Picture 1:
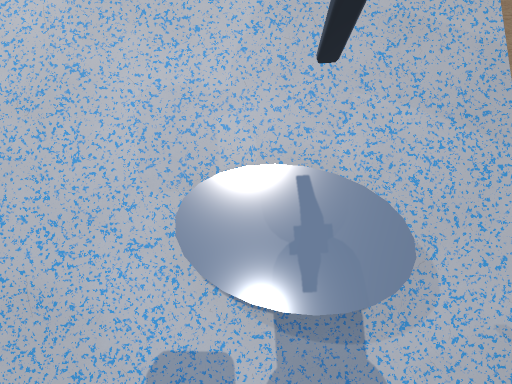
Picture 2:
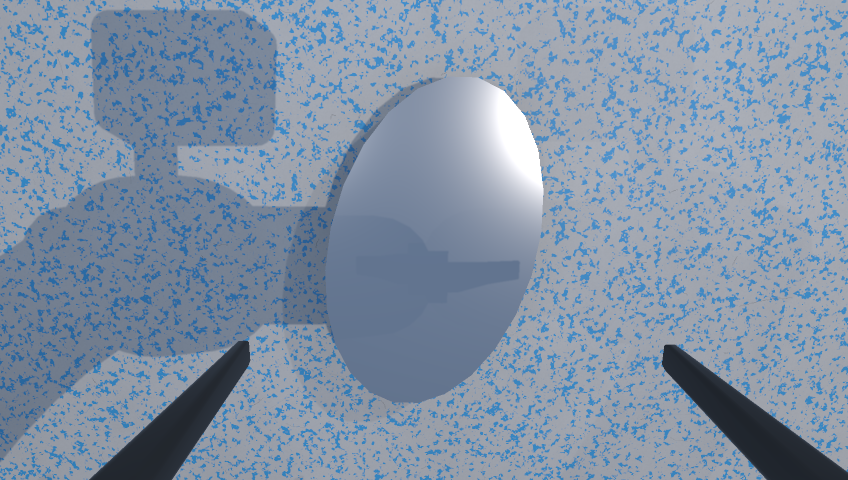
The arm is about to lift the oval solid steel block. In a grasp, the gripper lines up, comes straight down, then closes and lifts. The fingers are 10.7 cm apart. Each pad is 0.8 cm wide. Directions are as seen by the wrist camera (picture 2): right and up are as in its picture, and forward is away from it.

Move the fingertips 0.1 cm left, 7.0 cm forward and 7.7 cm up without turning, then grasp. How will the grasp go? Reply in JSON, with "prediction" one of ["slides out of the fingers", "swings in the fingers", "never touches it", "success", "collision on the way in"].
{"prediction": "slides out of the fingers"}
